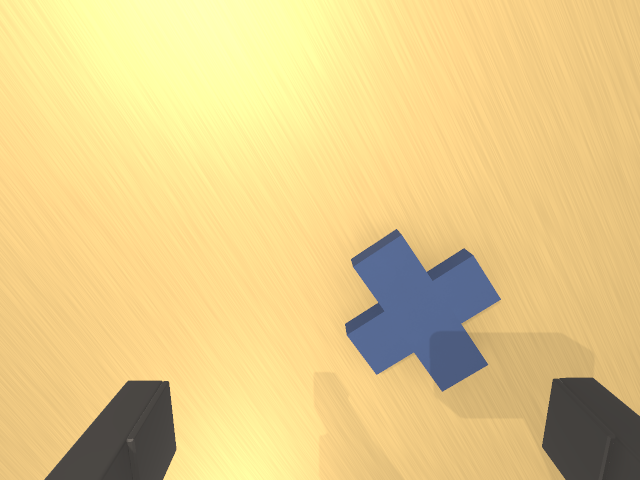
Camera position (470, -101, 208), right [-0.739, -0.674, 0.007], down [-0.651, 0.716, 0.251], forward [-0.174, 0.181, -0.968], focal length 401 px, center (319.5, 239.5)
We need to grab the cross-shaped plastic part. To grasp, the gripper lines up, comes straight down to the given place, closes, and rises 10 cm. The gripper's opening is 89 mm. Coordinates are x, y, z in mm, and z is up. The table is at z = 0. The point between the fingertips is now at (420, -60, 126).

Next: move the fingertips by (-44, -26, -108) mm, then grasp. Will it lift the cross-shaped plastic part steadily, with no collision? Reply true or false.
false

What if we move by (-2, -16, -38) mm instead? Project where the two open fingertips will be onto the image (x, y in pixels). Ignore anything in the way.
(249, 310) and (524, 308)

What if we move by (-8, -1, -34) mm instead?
(231, 358) and (507, 356)

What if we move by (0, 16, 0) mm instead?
(133, 457) and (495, 454)

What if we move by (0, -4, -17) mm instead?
(203, 365) and (524, 363)
